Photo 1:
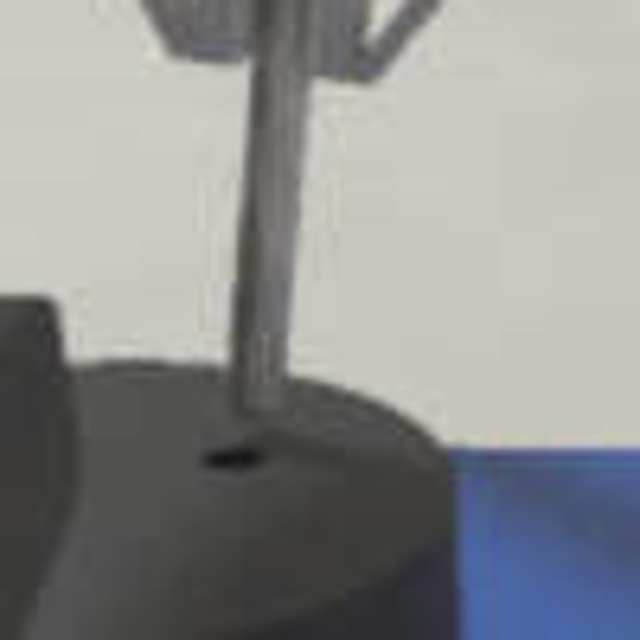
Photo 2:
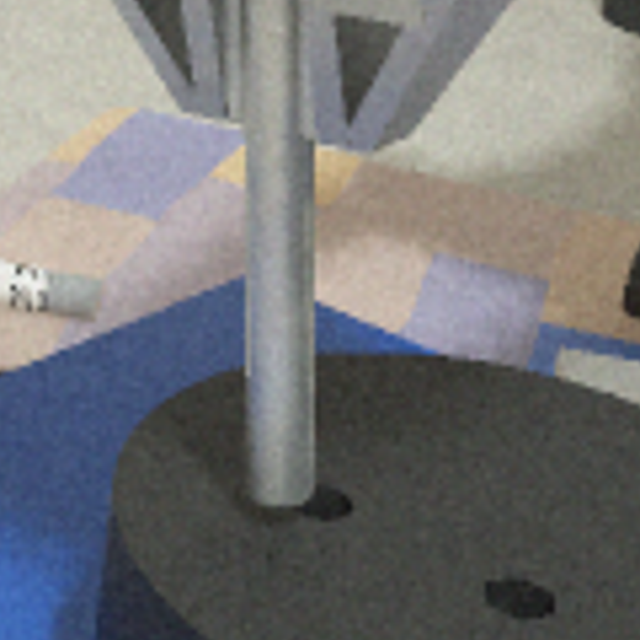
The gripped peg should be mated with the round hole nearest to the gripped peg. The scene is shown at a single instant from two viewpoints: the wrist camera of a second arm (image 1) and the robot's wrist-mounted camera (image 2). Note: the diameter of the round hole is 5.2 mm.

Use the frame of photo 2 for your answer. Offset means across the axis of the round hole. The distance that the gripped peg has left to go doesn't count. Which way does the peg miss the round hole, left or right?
left
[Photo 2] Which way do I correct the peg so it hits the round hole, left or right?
right
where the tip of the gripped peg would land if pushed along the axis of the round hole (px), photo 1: (253, 435)
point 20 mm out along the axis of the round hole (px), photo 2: (363, 258)
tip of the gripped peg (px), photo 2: (280, 499)
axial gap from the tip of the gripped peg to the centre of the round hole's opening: 2 mm
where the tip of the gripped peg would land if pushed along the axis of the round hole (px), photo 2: (276, 522)
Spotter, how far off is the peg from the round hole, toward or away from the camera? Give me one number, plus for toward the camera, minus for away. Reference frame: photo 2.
+4 mm
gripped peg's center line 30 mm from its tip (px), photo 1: (284, 39)
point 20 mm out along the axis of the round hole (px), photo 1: (218, 213)
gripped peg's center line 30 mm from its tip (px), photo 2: (279, 101)
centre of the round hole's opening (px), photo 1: (234, 458)
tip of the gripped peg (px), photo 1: (252, 411)
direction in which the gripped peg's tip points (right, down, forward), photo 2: [0.00, 0.91, 0.41]
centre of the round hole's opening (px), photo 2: (319, 502)
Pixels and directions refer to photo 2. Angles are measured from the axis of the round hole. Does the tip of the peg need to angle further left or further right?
Further left
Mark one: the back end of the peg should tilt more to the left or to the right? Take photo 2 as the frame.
right
